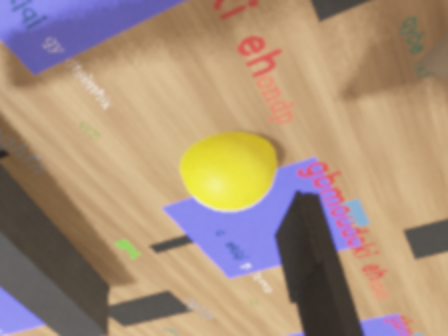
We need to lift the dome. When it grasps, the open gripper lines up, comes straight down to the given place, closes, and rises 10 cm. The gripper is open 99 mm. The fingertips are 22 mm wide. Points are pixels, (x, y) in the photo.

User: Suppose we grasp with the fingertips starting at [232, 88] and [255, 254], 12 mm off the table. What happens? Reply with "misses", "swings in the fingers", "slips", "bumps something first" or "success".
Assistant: slips
